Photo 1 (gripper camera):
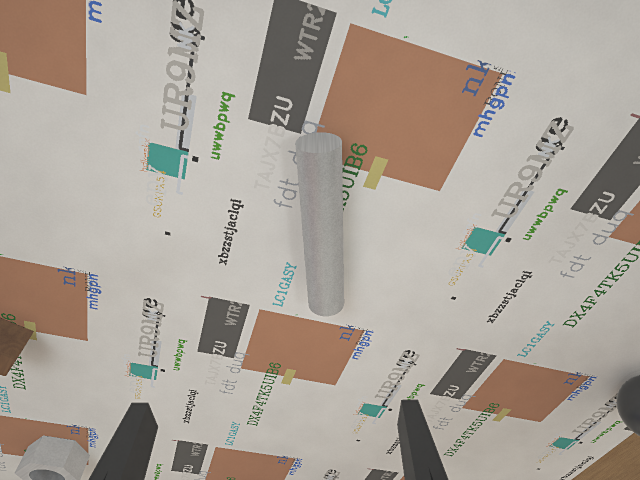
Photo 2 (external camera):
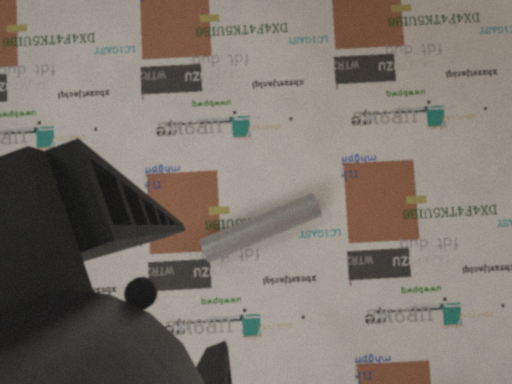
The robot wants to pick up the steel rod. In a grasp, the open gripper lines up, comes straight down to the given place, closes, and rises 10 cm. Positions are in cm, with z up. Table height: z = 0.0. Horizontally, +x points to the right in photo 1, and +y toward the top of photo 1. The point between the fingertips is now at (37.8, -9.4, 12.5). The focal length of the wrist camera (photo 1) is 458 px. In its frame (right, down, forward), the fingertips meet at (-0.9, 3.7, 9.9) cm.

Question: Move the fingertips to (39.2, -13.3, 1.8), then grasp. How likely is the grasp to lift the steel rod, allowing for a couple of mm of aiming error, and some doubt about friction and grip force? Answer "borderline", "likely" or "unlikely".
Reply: unlikely

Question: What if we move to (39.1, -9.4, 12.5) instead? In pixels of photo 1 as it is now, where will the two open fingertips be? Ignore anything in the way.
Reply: (214, 414) and (460, 412)

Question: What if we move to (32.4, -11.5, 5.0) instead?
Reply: (80, 263) and (222, 261)

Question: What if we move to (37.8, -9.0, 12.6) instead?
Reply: (148, 407) and (401, 404)
